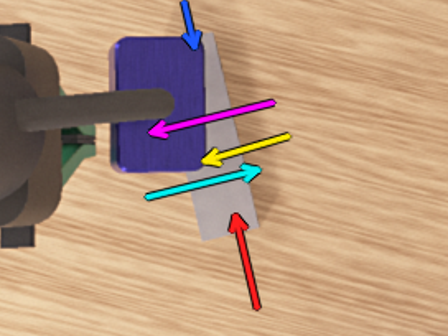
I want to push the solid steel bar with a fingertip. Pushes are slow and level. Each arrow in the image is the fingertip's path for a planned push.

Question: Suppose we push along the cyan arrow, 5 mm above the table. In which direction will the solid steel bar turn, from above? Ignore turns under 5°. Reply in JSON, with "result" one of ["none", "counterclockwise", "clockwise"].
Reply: {"result": "counterclockwise"}
